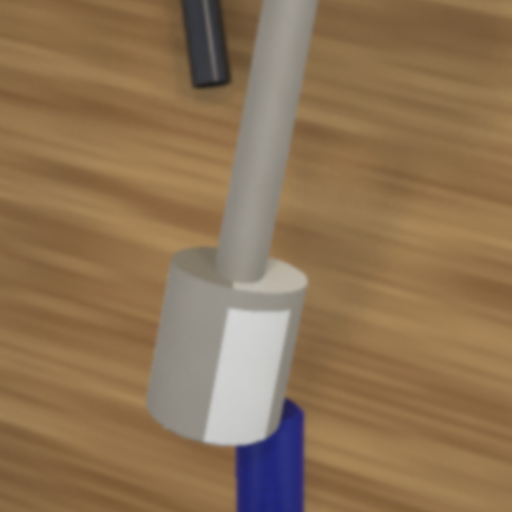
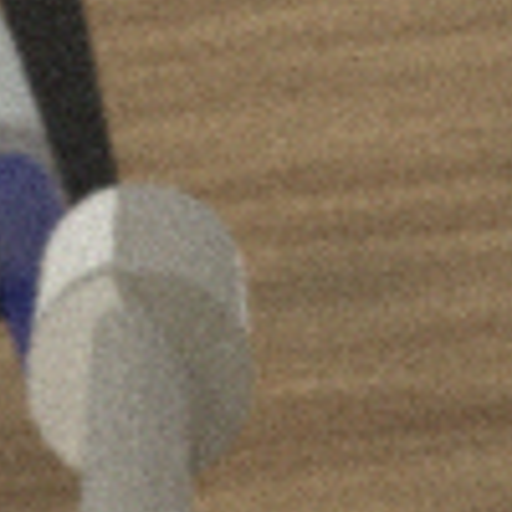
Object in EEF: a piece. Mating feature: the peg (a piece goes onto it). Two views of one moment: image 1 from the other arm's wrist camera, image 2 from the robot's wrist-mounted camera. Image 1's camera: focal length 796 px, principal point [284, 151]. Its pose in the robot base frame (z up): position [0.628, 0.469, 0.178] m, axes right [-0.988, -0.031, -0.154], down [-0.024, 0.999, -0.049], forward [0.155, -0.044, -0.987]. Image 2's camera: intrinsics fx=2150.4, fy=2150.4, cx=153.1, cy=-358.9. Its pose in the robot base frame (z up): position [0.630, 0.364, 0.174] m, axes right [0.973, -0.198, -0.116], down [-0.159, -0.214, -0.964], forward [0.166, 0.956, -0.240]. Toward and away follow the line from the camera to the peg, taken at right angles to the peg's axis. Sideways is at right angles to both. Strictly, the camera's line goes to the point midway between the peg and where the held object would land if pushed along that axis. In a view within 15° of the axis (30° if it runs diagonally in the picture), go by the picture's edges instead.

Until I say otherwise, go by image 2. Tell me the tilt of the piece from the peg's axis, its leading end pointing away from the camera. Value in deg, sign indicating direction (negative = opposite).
-1
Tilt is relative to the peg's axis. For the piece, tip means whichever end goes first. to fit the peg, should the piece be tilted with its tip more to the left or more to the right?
left
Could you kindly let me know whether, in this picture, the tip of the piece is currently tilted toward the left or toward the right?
The tip is tilted toward the right.
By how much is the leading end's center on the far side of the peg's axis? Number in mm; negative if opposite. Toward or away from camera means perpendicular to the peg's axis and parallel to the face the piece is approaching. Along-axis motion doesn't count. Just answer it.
-5
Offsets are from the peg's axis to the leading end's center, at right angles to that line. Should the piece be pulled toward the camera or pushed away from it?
pushed
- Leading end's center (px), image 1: [212, 411]
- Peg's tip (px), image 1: [269, 408]
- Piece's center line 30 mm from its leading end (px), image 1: [268, 118]
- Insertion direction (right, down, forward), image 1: [0.00, 0.99, 0.16]
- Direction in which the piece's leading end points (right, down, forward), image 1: [-0.19, 0.97, 0.13]
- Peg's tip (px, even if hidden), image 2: [82, 373]
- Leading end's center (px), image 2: [141, 280]
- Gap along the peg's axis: 2 mm
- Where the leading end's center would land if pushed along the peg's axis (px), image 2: [135, 269]
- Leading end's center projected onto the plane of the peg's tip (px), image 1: [213, 434]
